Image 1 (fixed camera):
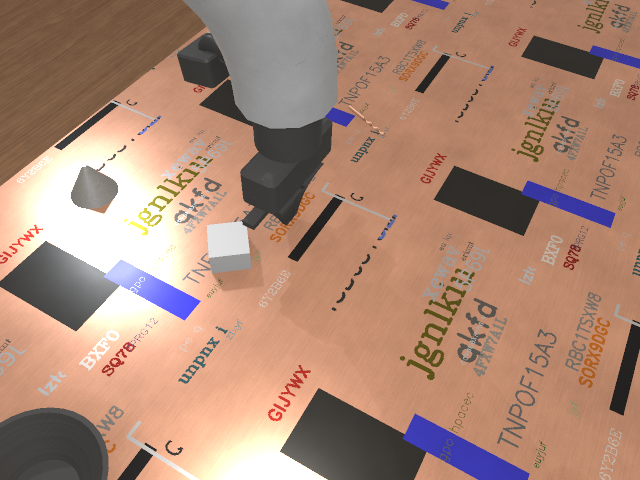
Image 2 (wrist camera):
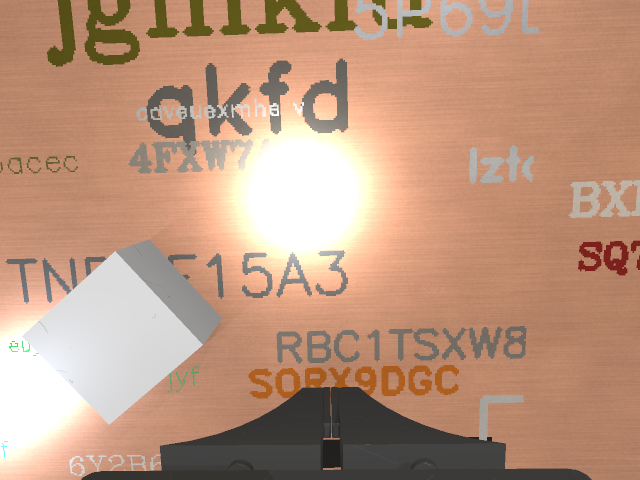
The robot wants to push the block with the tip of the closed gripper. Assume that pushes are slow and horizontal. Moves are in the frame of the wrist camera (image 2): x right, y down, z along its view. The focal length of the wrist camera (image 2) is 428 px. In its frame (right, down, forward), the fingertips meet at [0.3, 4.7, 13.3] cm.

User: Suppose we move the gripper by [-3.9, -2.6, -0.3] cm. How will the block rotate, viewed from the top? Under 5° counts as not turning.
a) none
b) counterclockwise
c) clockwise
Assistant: b
